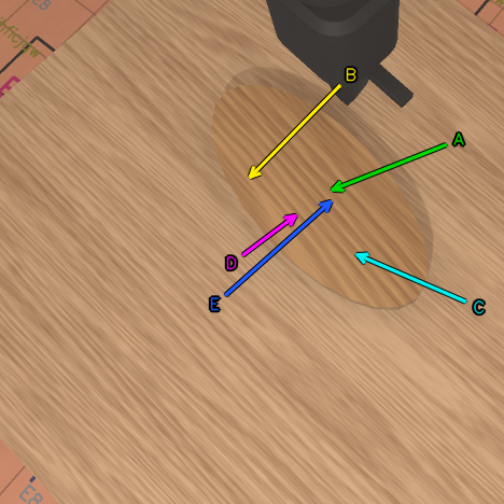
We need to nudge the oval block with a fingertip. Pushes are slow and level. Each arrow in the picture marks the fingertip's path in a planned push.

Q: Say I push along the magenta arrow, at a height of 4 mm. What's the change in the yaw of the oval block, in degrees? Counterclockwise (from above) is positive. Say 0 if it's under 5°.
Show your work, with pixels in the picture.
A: The push goes from (243, 254) to (295, 215).
In the picture, it goes mostly right.
The center of mass is at (317, 193).
The push's line passes through the center of mass.
Pushing right, through the center of mass, slides it with almost no turn.
Answer: 0
